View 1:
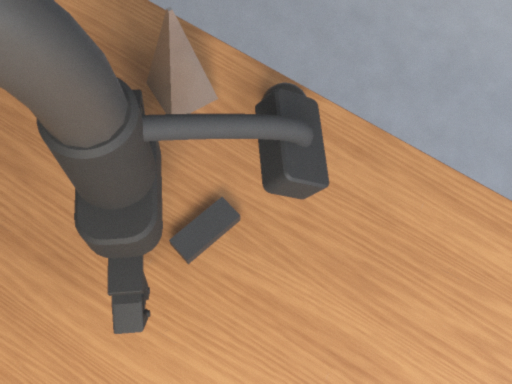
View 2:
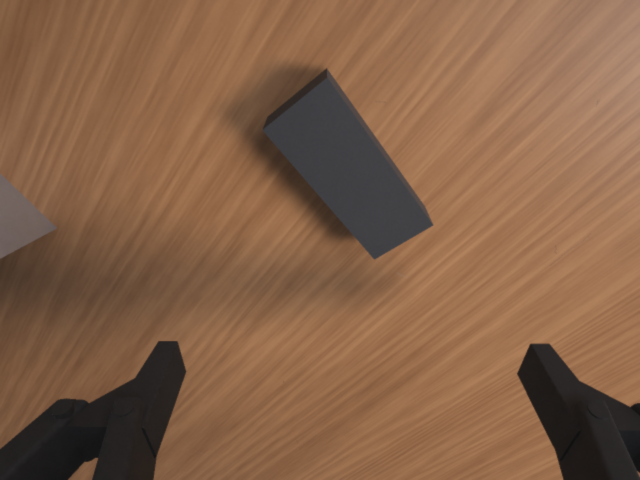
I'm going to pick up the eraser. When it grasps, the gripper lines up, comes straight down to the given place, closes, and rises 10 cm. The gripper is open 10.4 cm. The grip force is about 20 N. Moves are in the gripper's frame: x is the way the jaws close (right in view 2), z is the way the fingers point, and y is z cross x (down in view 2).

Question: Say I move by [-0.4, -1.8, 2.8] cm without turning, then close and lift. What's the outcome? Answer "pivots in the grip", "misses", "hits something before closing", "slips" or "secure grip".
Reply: slips
